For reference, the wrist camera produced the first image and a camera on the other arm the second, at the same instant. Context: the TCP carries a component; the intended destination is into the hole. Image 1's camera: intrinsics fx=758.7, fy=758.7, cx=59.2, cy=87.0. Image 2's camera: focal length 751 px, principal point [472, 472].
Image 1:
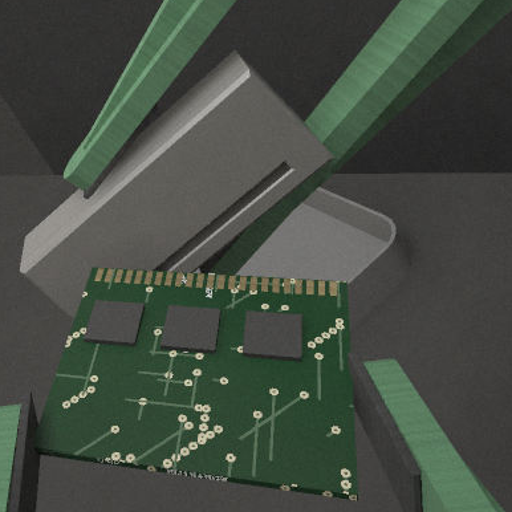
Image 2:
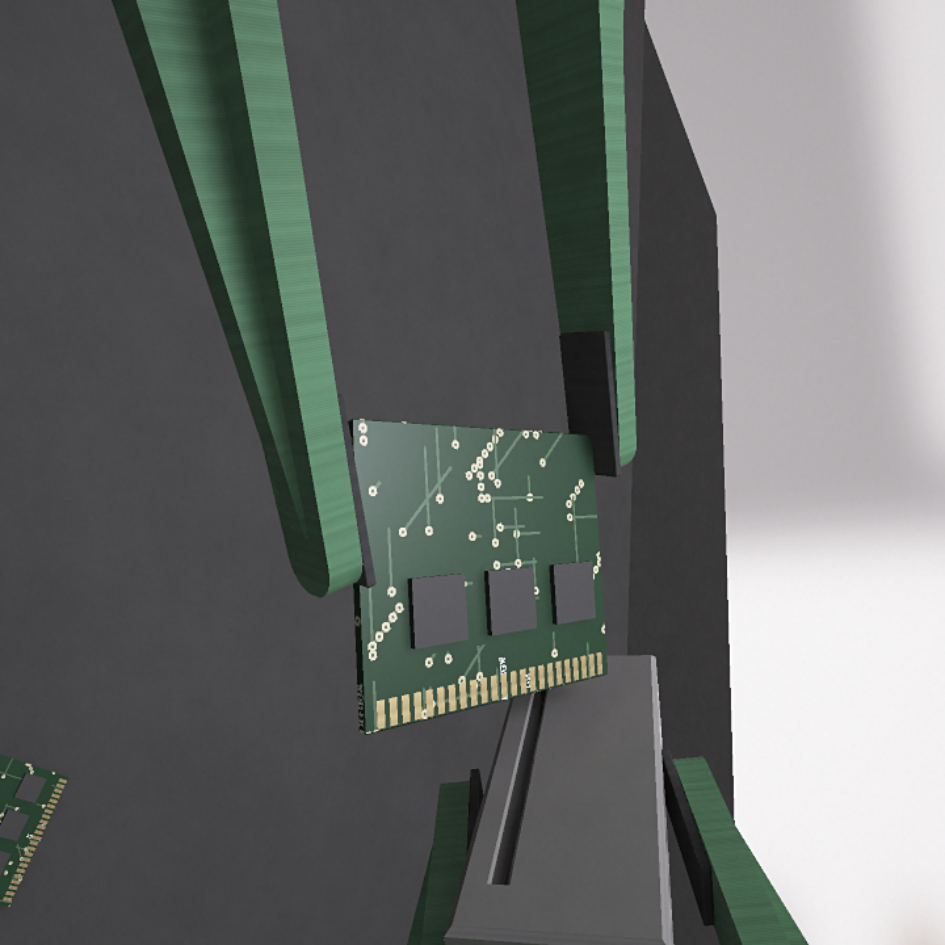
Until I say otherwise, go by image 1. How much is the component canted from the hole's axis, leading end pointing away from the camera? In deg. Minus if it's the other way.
-10
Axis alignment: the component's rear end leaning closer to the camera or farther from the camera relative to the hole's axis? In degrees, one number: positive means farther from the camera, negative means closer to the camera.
10
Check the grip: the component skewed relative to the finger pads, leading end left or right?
right
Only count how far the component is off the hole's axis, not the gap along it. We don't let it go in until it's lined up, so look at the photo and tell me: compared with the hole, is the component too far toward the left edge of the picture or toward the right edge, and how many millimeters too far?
Toward the right edge, 1.5 mm
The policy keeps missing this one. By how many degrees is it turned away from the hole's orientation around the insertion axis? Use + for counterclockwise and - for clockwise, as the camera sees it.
-36°
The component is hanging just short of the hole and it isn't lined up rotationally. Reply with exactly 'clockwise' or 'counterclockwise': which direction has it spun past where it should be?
clockwise
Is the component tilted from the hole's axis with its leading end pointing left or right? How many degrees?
right, 17 degrees
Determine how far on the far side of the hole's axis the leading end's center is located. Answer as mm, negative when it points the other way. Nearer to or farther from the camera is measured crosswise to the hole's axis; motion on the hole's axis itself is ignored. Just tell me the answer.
2.3
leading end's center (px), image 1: [213, 276]
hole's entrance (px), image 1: [196, 242]
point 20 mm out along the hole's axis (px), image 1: [210, 296]
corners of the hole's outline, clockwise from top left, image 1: [106, 310], [284, 162], [291, 169], [113, 316]
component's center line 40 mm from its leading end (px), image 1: [184, 464]
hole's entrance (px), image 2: [525, 757]
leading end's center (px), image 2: [500, 700]
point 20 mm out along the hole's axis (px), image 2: [510, 639]
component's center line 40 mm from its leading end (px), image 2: [485, 436]
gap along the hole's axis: 10.0 mm
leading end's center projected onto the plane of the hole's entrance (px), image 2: [508, 757]
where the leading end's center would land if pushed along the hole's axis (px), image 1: [205, 250]
